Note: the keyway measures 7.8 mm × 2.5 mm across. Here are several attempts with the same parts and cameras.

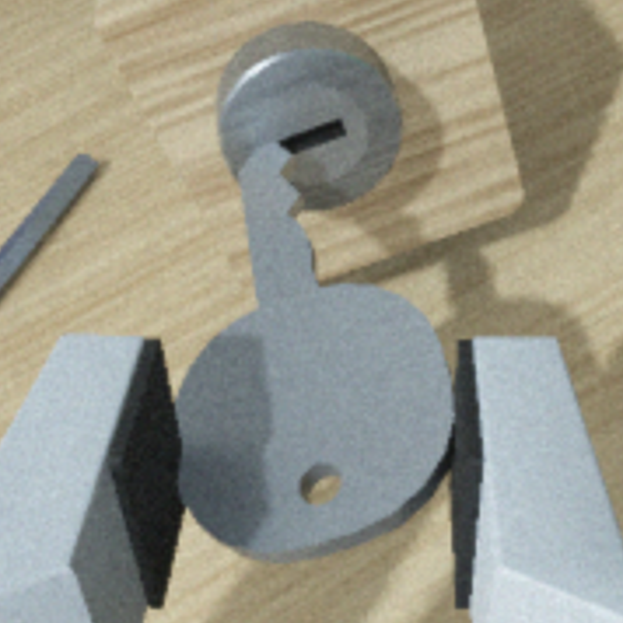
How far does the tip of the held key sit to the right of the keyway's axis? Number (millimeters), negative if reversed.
-5.5

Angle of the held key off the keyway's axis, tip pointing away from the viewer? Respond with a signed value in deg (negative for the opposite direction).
-10
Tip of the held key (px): (267, 150)

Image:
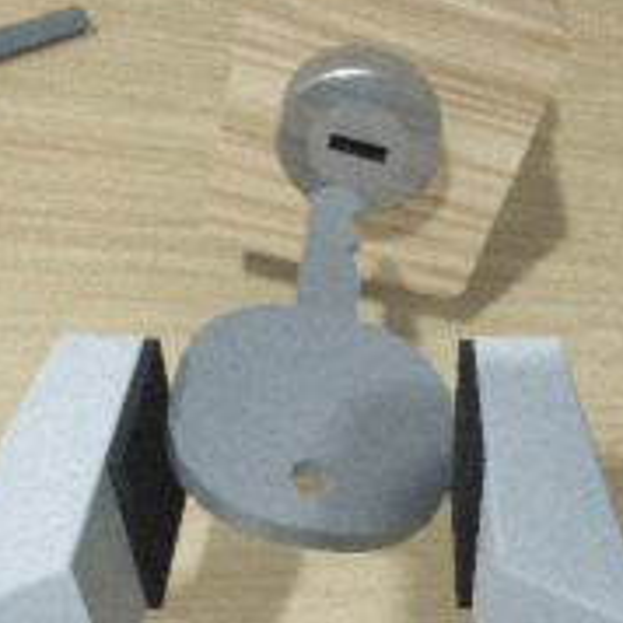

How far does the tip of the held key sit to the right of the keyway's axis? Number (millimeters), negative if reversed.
-1.6

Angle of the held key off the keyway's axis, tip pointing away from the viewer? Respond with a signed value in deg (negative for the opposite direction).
-1
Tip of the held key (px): (340, 192)

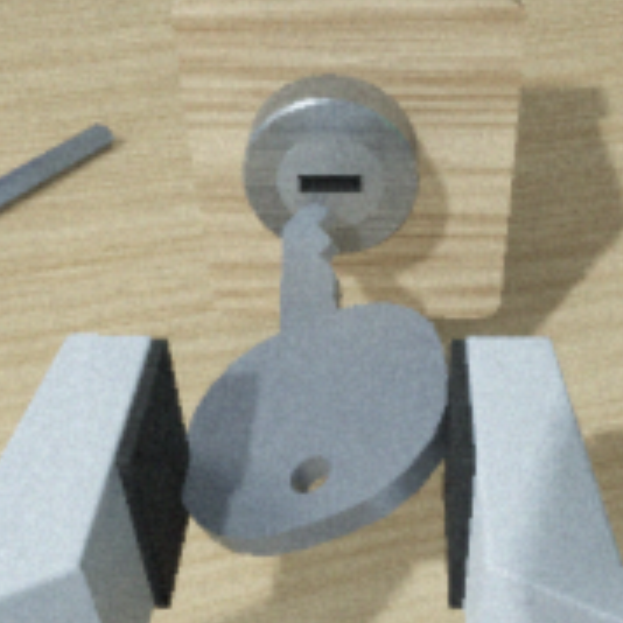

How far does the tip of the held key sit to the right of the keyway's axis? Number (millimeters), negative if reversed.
-1.9

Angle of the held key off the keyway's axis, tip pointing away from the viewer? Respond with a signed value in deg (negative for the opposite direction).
1
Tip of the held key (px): (311, 211)

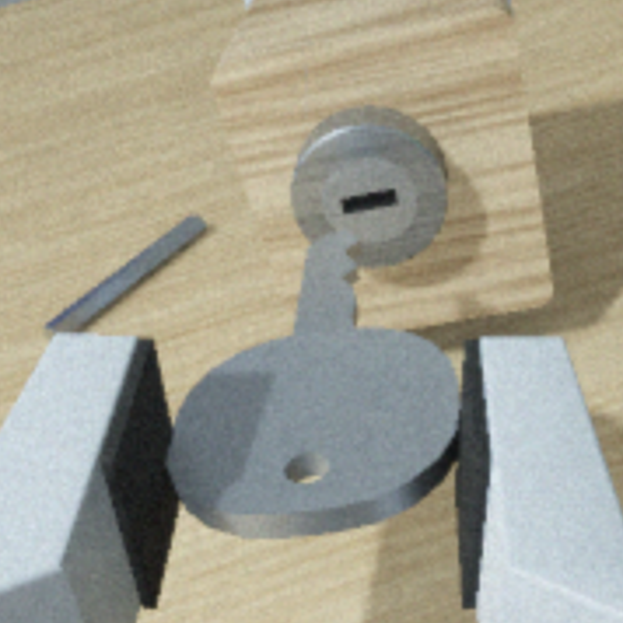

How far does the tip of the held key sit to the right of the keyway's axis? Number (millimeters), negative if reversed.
-3.4

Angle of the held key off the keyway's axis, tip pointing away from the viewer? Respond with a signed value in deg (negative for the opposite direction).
1
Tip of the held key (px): (338, 238)

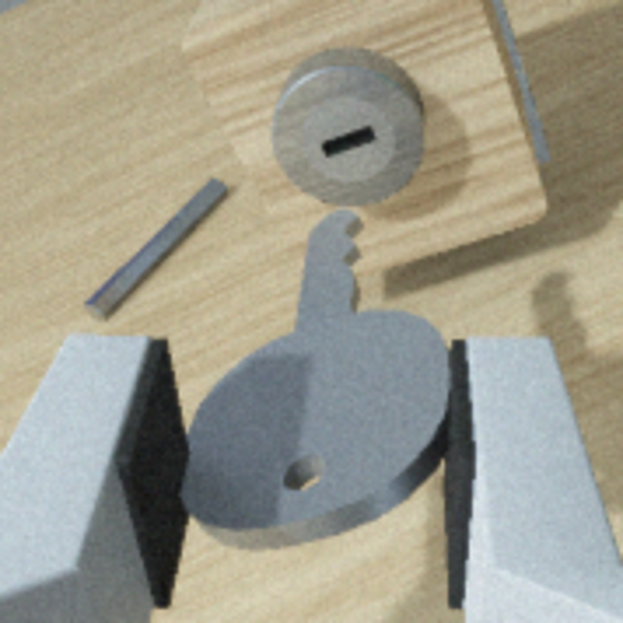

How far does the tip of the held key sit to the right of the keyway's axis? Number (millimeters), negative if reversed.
0.0

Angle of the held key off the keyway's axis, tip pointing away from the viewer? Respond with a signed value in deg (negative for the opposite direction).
0
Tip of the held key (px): (340, 216)

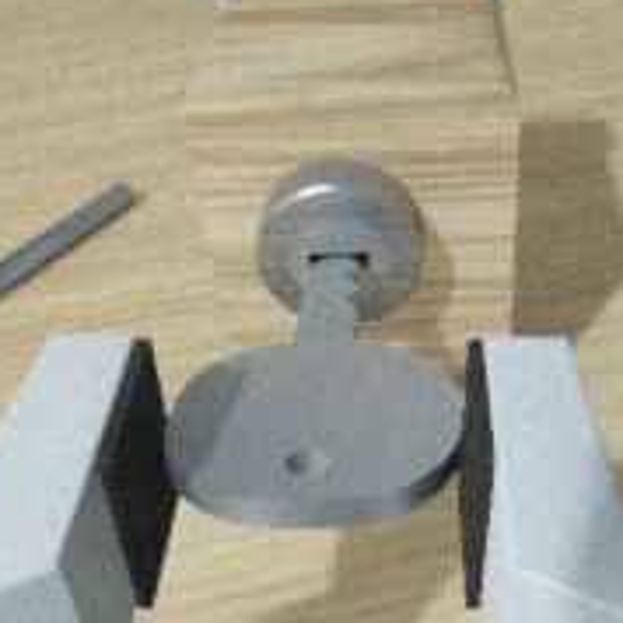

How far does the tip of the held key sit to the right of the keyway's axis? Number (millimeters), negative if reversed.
0.0

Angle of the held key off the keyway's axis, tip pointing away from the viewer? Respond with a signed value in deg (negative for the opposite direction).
11
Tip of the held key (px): (339, 263)

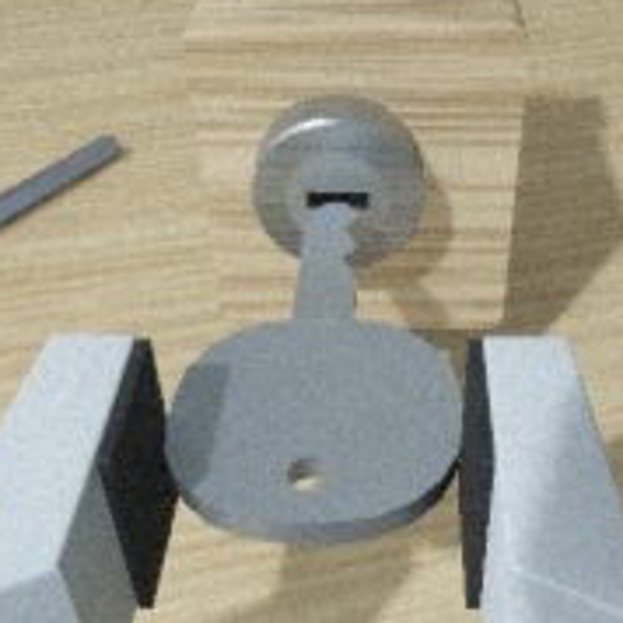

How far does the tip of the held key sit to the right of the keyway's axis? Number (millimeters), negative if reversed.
0.0

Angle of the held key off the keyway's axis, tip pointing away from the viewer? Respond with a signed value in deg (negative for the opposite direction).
0
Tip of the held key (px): (336, 209)
